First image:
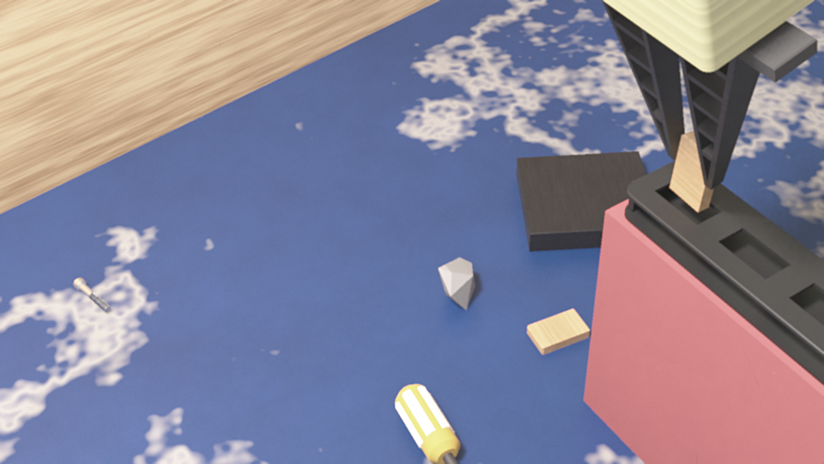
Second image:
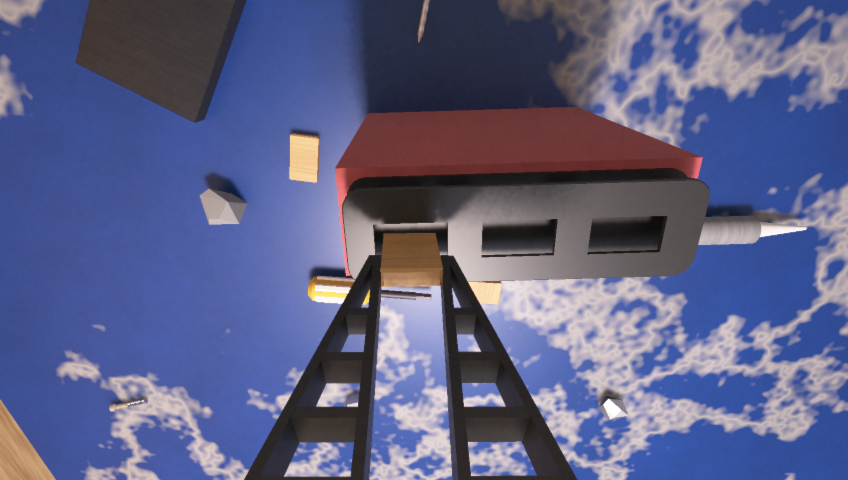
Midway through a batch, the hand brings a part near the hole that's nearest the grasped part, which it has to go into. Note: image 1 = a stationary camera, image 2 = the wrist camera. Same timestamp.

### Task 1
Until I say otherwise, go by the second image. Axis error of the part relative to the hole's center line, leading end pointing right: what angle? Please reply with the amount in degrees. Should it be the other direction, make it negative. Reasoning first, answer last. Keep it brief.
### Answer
Leading end at (409, 240)
20 mm back along its center line: (411, 266)
If it were straight, that would be at (409, 269)
The difference has a component of 1.9 px right
At about 3.61 px/mm, that's 1.9 / 3.61 = 0.5 mm
Its tail end leans asin(0.5 / 20) = 1° that way, so its leading end points left
=> -1
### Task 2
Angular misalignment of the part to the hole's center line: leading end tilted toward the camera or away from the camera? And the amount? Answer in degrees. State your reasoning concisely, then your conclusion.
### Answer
If it were straight, the part would be seen about 24° from end-on
It's seen about 22° from end-on
Its tail end leans 24 - 22 = 2° toward the camera, so its leading end points away from the camera
=> Away, 2°
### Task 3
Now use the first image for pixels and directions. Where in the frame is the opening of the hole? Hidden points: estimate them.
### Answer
(687, 201)
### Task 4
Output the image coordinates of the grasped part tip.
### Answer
(688, 198)
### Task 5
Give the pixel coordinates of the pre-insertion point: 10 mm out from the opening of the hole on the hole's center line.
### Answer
(691, 181)
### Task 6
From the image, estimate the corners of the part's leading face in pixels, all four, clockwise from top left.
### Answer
(672, 189), (679, 186), (705, 208), (697, 211)
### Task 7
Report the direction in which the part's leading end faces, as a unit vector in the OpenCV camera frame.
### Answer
[-0.01, 0.72, 0.69]
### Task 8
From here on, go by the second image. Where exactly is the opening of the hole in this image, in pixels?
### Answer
(411, 241)
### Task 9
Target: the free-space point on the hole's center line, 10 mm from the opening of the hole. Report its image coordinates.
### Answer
(411, 255)
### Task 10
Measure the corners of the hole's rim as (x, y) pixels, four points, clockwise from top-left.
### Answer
(372, 224), (448, 222), (448, 258), (375, 260)
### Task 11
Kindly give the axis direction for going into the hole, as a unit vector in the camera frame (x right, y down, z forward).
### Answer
[-0.01, -0.41, 0.91]
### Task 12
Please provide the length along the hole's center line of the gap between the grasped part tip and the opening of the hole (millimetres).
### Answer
0.4 mm
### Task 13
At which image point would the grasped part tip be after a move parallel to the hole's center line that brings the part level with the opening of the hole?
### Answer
(409, 239)
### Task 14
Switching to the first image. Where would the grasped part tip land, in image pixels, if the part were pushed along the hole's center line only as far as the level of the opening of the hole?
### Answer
(688, 199)
